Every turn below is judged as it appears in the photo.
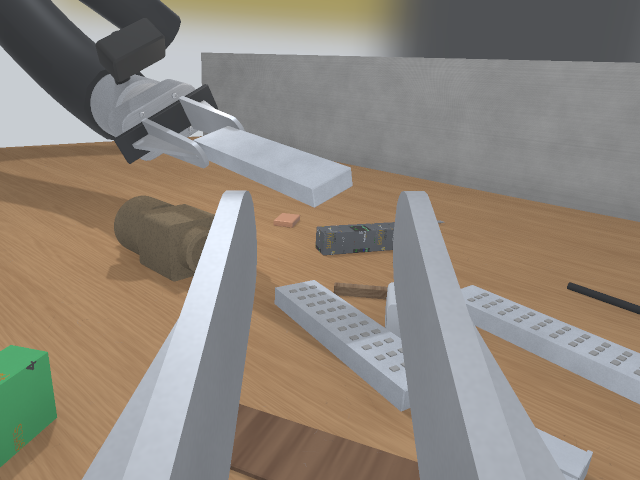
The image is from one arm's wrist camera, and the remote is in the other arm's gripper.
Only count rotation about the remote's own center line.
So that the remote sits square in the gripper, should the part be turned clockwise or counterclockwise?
counterclockwise
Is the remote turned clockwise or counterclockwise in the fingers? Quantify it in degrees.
11° clockwise
